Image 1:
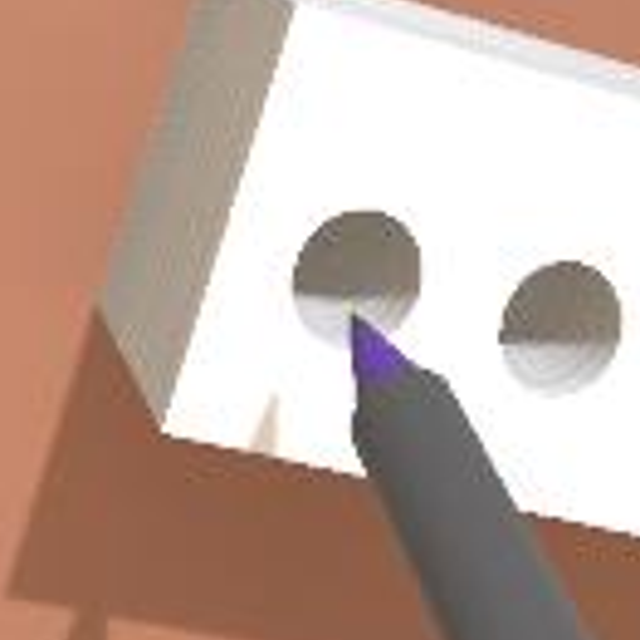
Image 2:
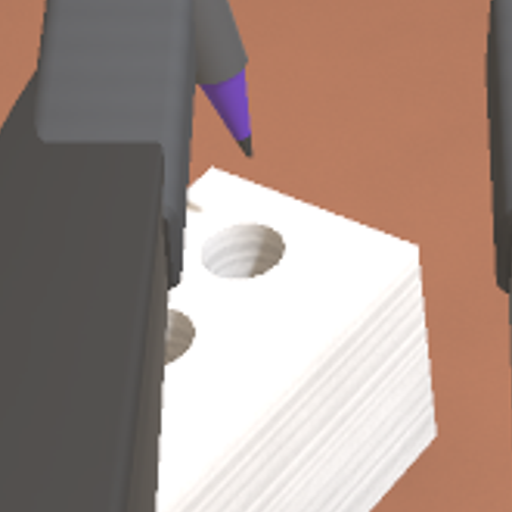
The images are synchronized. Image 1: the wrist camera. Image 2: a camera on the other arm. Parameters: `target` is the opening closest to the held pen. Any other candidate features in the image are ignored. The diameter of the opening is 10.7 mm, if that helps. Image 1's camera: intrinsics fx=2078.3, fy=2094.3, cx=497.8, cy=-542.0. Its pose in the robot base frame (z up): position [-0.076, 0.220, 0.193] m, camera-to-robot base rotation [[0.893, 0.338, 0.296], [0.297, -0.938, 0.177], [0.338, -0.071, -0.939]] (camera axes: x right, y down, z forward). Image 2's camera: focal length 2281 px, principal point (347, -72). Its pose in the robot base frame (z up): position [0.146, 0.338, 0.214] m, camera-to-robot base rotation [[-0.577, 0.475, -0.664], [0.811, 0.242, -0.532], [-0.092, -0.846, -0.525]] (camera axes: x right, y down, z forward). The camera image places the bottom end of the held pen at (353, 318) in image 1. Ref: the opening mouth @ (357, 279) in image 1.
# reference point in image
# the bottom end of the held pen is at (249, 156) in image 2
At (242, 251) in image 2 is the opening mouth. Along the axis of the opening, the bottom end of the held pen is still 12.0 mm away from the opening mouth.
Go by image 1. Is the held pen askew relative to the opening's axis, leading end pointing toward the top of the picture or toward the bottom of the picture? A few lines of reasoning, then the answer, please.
Leading end at (353, 318)
30 mm back along its center line: (482, 577)
If it were straight, that would be at (492, 480)
The difference has a component of 99.8 px toward the bottom of the picture
At about 17.77 px/mm, that's 99.8 / 17.77 = 5.6 mm
Its rear end leans asin(5.6 / 30) = 11° that way, so its leading end points toward the top of the picture
Answer: Up
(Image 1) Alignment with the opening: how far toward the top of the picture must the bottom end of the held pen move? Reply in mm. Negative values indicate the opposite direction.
-1.1
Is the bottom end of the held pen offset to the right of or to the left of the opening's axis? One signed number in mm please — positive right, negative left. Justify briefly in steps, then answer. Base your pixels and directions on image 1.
Leading end at (353, 318), opening at (357, 279)
Gap along the axis ≈ 12.0 mm
Pushed straight in, it lands at (311, 269)
Its miss has a component of 46.8 px left
Scale that way ≈ 12.48 px/mm
Offset = 46.8 / 12.48 = 3.7 mm
Answer: -3.7
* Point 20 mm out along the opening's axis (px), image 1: (437, 365)
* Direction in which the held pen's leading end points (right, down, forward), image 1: [-0.32, -0.12, 0.94]
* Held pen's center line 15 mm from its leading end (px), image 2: (214, 54)
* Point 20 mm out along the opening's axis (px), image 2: (223, 121)
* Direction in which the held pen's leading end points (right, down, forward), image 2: [0.26, 0.85, 0.45]
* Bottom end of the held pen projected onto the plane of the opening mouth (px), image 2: (260, 232)
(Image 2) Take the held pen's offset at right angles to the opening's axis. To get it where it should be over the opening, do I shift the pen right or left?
left
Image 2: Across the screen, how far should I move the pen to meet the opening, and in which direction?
2.6 mm to the left
